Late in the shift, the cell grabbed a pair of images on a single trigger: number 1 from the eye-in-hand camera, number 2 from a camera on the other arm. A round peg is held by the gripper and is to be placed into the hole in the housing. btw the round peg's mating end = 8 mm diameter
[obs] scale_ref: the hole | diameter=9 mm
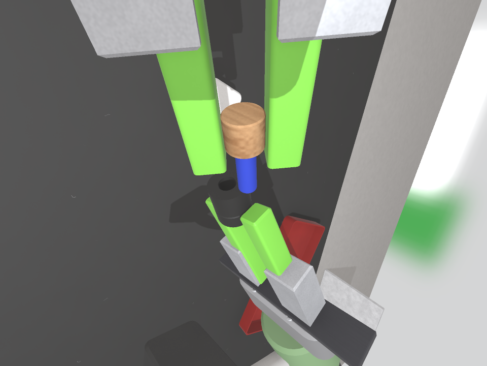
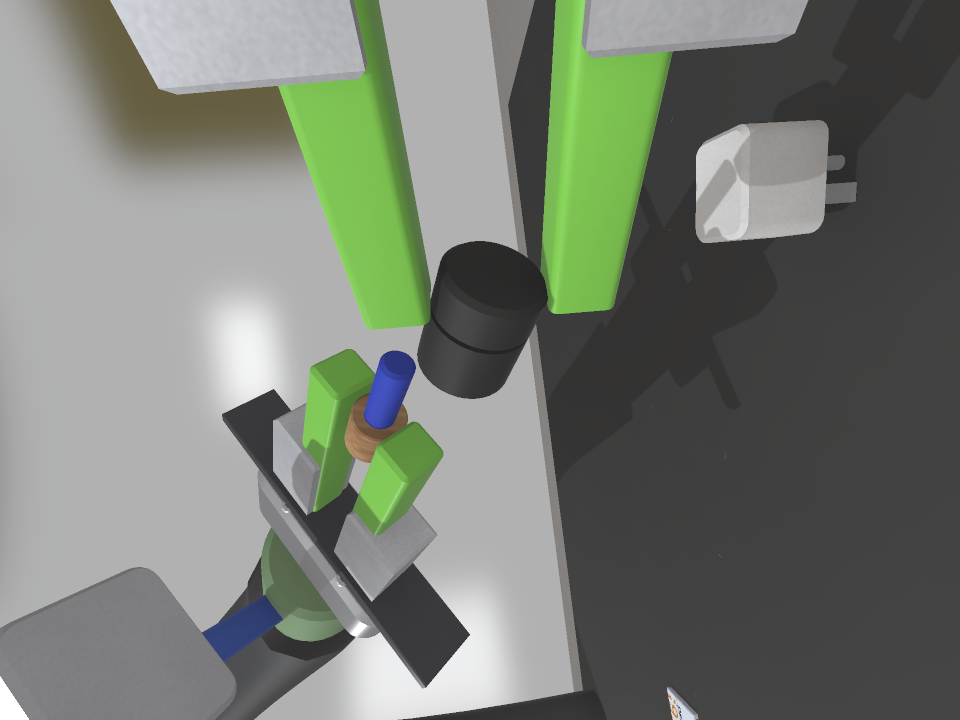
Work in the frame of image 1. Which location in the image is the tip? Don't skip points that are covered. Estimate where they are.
[247, 187]

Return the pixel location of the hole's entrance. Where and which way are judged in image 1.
[227, 183]

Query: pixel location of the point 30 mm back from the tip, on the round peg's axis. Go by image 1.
[243, 129]

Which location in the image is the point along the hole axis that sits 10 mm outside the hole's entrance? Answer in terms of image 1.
[222, 168]

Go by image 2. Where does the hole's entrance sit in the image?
[464, 359]

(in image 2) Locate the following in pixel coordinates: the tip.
[398, 362]

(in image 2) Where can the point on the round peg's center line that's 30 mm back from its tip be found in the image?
[375, 428]

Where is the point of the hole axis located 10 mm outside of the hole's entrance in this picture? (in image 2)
[453, 387]

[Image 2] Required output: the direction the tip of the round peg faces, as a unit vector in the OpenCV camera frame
[0.34, -0.59, -0.74]

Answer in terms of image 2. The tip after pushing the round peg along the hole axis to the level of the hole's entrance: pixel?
[401, 347]

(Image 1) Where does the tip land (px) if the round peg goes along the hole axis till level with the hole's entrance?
[249, 194]

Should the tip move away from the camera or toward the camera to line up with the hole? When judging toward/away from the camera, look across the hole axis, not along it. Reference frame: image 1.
Away

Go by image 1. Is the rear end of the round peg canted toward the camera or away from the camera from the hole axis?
Toward

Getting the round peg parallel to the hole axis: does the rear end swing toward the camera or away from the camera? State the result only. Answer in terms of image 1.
Away

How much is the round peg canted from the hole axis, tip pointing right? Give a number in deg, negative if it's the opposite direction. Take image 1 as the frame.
-4.4

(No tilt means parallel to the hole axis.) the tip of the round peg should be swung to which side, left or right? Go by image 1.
right

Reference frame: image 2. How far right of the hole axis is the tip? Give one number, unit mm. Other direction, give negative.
-13

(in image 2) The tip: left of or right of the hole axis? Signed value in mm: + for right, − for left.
-13

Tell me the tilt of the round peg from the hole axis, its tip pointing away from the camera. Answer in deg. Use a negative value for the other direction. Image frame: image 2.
-1.5

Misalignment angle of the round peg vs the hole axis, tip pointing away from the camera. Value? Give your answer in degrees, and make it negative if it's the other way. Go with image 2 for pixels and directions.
-1.5
